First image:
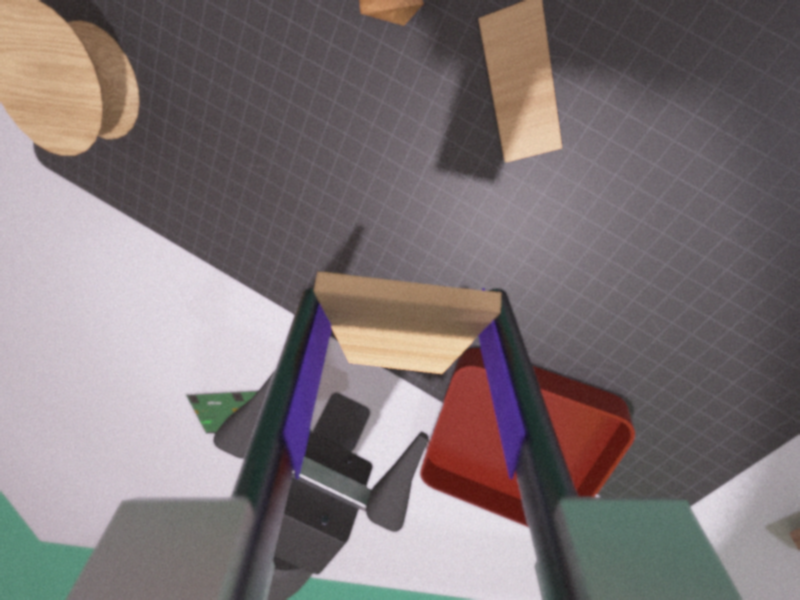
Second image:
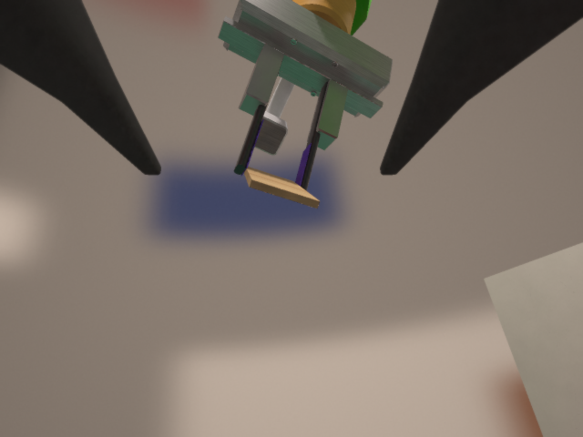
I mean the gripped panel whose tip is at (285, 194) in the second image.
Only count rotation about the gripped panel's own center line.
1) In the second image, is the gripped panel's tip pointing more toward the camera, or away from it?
Toward

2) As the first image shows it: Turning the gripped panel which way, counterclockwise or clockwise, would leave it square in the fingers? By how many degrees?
6 degrees counterclockwise

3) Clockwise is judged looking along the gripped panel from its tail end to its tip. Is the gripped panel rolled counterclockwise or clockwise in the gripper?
Clockwise
